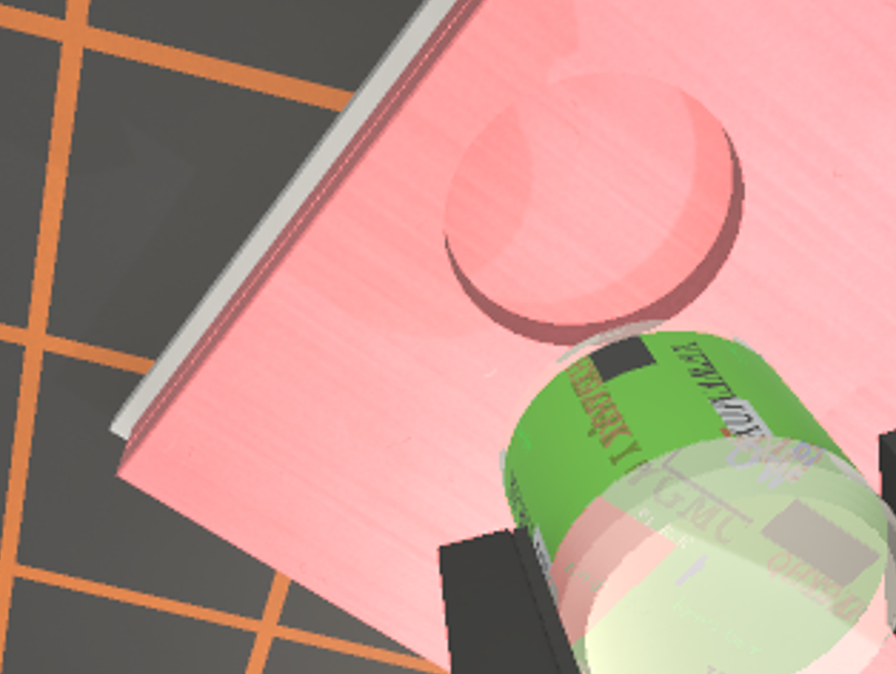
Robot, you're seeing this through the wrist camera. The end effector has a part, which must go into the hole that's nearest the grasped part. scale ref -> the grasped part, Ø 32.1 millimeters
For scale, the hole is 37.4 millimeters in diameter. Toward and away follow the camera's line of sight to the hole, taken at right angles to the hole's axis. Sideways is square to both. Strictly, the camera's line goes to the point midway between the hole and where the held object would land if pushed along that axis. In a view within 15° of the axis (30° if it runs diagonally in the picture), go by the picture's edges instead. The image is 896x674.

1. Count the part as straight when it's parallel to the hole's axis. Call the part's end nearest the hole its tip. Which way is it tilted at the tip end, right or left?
left
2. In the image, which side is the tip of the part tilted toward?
Left
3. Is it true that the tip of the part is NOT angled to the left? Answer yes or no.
no
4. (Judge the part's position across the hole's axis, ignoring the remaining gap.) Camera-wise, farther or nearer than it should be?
Farther
